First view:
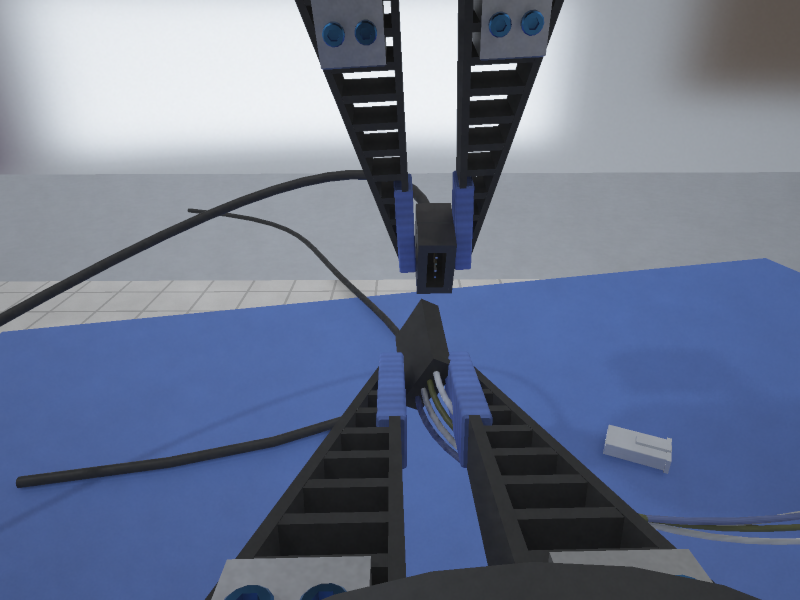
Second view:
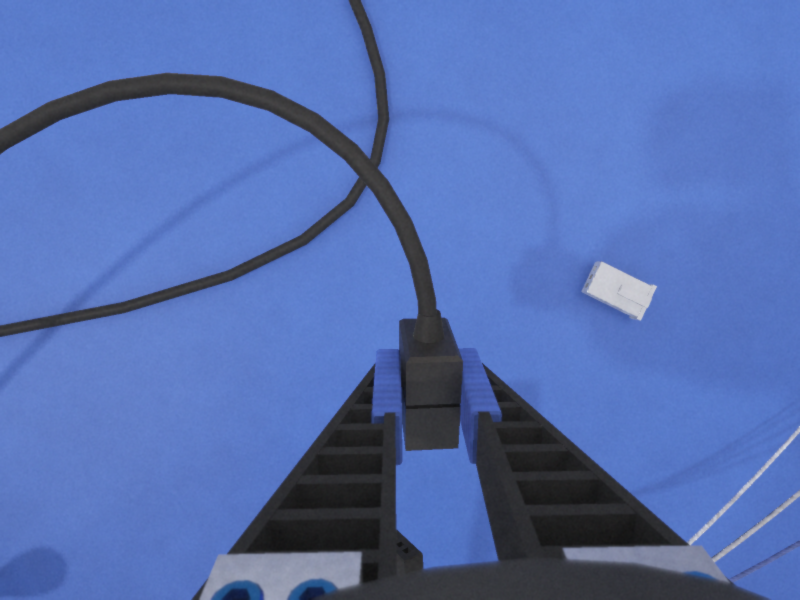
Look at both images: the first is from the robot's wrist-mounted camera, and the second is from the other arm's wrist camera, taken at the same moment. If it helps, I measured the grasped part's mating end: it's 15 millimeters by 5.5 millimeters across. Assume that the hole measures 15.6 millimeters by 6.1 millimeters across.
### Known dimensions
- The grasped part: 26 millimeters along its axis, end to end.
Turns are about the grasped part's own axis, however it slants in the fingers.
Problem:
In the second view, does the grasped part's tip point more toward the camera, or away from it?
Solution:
Toward
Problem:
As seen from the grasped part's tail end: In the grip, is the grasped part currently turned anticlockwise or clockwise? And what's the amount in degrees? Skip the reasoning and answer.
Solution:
Clockwise, 28.7 degrees
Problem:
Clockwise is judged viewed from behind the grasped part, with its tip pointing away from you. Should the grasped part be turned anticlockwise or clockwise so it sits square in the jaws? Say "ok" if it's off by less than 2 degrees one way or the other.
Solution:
Anticlockwise
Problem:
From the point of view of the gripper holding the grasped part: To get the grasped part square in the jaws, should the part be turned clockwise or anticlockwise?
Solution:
Anticlockwise
